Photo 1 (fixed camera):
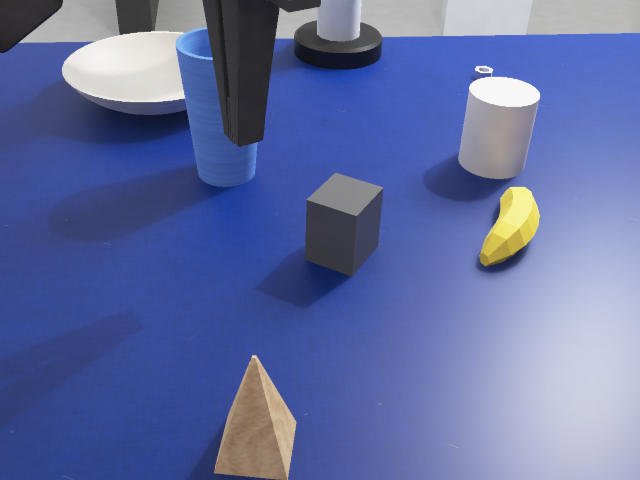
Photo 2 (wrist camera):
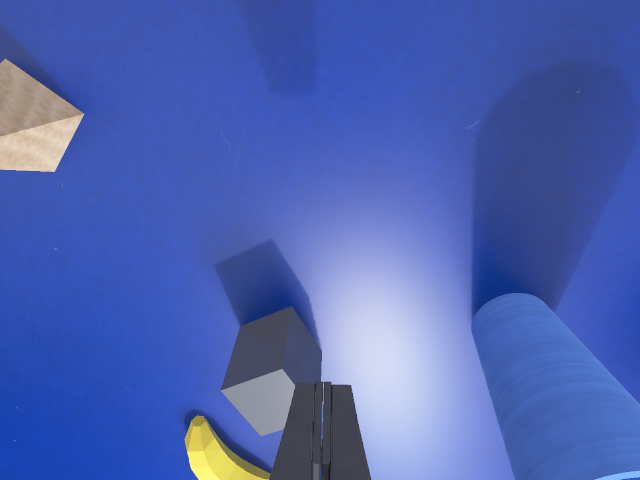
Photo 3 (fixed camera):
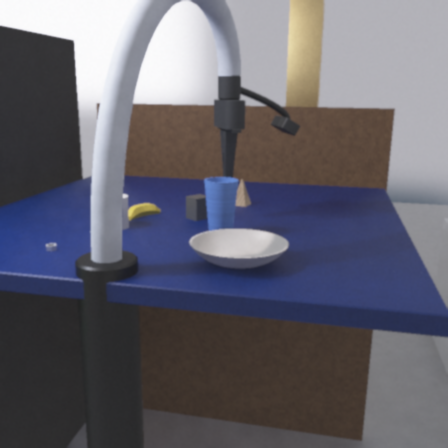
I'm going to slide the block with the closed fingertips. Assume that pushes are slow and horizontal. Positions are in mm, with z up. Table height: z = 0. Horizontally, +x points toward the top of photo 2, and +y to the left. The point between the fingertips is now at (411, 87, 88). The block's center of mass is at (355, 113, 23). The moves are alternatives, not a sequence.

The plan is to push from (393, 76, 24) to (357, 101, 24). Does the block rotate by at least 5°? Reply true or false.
true

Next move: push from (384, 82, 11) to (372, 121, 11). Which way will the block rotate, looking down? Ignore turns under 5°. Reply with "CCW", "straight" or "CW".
CCW

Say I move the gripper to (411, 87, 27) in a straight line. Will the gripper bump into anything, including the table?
No.

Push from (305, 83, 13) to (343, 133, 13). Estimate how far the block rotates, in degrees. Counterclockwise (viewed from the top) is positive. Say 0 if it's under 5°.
-46

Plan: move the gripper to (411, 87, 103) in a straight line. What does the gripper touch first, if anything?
Nothing

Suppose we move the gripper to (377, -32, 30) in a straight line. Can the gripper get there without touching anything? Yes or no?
No
